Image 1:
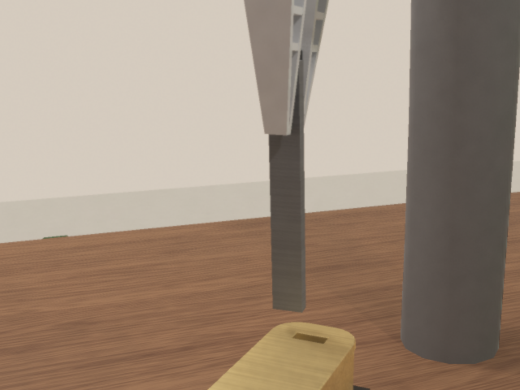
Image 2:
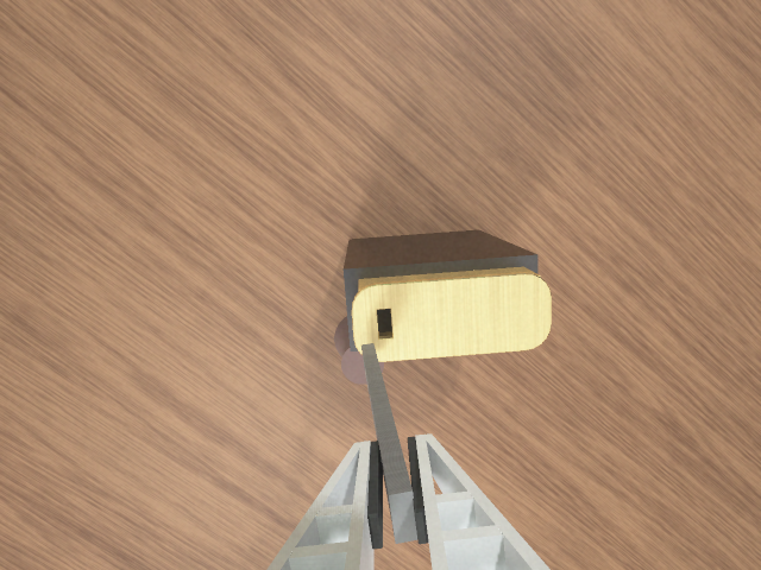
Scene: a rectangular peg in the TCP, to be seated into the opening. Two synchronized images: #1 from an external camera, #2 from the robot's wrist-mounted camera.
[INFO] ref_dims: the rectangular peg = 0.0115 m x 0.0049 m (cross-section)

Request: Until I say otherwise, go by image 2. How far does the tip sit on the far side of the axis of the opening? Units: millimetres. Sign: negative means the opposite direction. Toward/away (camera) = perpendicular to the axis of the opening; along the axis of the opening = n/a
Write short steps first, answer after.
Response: Image 2: tip at (369, 358), opening at (384, 324)
Image 1: tip at (289, 308), opening at (309, 337)
Let g be the gap along the axis, d the offset away from image 2's camera, and s the offset to the right in image 2
s ≈ -7.4 mm
In image 2 it looks 11.8 mm out along the axis: 0.29 g + 0.95 d + 0.06 s = 11.8
In image 1 it looks 10.6 mm out along the axis: 0.91 g + 0.13 d - 0.39 s = 10.6
Solving: g = 6.9 mm, d = 10.8 mm
=> 10.8

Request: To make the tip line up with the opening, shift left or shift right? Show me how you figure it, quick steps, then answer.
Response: Tip at (369, 358), opening at (384, 324)
Gap along the axis ≈ 7.0 mm
Pushed straight in, it lands at (369, 351)
Its miss has a component of 18.6 px left
Scale that way ≈ 2.52 px/mm
Offset = 18.6 / 2.52 = 7.4 mm
=> right

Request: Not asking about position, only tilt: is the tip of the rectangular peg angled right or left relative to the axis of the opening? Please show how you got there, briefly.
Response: Tip at (369, 358)
50 mm back along its center line: (382, 419)
If it were straight, that would be at (372, 420)
The difference has a component of 10.3 px right
At about 3.5 px/mm, that's 10.3 / 3.5 = 2.9 mm
Its tail end leans asin(2.9 / 50) = 3° that way, so its tip points left
=> left

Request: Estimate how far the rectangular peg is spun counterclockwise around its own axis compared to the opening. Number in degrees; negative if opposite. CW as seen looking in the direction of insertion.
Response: 3
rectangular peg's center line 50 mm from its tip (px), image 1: (287, 179)
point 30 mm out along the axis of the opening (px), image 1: (311, 258)
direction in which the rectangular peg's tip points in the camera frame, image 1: [0.03, 0.96, 0.27]
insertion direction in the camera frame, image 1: [0.00, 0.98, 0.22]
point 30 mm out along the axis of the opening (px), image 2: (389, 349)
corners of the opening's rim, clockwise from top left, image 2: (376, 309), (390, 308), (392, 338), (379, 339)
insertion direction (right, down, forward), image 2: [-0.04, -0.21, 0.98]
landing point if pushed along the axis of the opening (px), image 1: (289, 325)
